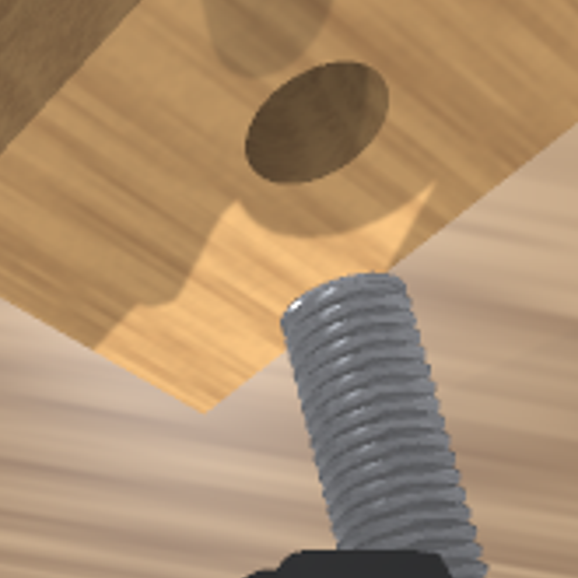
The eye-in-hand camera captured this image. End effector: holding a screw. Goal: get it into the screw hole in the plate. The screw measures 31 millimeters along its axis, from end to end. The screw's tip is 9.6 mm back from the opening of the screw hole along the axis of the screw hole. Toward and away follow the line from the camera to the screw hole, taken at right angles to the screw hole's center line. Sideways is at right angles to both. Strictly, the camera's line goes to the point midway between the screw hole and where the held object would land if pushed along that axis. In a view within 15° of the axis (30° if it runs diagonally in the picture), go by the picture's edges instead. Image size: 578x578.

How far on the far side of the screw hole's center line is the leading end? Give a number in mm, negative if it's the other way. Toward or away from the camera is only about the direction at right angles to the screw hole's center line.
3.1

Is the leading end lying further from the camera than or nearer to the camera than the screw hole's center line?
Further

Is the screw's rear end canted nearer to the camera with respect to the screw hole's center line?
No

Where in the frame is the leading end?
(341, 303)

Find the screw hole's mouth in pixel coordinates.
(316, 125)

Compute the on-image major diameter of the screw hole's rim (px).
159 px

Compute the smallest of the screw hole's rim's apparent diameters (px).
102 px

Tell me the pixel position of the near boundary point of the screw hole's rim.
(290, 79)

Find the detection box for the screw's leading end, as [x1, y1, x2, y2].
[279, 270, 405, 334]

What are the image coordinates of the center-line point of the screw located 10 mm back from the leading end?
(388, 478)

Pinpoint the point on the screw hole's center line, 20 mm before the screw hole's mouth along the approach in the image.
(467, 371)

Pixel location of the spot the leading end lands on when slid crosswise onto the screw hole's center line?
(381, 231)

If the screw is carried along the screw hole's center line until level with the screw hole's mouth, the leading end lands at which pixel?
(282, 196)

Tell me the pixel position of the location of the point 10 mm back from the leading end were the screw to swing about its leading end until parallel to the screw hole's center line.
(415, 437)
